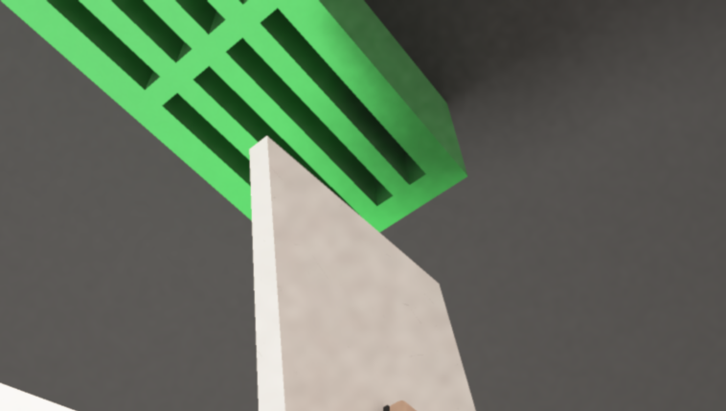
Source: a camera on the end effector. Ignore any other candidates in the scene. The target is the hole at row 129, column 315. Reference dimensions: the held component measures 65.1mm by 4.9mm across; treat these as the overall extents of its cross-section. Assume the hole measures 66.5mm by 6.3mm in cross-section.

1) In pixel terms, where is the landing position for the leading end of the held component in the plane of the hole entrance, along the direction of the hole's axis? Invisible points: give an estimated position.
(349, 123)
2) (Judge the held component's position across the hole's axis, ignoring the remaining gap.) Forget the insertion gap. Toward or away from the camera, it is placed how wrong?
Too much toward the camera
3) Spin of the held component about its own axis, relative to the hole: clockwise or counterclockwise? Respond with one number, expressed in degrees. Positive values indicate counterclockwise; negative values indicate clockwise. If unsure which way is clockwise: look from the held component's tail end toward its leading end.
0
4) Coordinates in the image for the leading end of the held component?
(354, 223)
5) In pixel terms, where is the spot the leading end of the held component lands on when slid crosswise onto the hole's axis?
(312, 230)
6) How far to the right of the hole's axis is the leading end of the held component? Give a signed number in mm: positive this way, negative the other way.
9.8
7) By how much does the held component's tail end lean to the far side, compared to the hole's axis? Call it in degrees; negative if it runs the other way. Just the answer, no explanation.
6
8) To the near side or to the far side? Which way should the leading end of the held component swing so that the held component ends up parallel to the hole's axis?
far side
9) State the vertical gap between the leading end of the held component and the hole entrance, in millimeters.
47.3
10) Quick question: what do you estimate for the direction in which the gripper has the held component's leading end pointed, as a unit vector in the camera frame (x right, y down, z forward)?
[-0.12, -0.69, 0.71]
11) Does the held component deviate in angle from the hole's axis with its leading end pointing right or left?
left
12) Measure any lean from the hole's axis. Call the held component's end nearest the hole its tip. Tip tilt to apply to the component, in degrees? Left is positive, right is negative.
-6°
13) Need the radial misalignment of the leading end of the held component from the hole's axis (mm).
10.0
